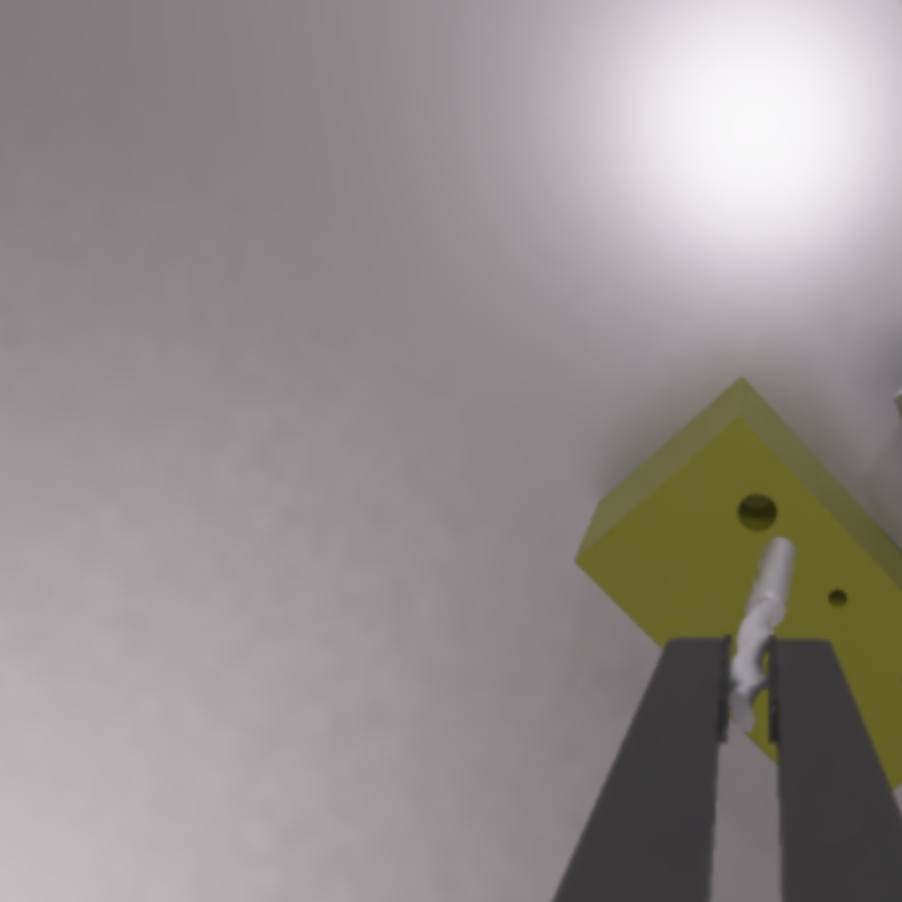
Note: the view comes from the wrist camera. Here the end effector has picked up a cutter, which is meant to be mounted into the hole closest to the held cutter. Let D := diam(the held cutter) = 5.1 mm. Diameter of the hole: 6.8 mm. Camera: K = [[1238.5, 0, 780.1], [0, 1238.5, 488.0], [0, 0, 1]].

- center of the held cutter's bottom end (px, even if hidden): [779, 552]
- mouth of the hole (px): [757, 512]
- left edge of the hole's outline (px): [737, 513]
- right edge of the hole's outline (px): [777, 512]
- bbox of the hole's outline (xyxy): [737, 493, 777, 531]
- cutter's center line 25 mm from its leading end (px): [765, 610]
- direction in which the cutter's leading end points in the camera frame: [0.07, -0.26, 0.96]
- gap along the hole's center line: 24.0 mm
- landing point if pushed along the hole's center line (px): [776, 506]

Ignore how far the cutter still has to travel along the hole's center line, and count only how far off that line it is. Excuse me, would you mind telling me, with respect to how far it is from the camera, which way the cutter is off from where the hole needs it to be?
Too near the camera

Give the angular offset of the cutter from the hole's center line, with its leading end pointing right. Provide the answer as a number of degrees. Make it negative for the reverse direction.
5.2

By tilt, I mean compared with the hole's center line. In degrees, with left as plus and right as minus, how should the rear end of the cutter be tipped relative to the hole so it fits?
-5.2°

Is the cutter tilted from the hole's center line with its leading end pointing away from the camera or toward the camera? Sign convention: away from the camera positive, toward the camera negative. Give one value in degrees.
1.5

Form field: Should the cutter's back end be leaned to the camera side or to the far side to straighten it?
The back end should be leaned 1.5° to the far side.
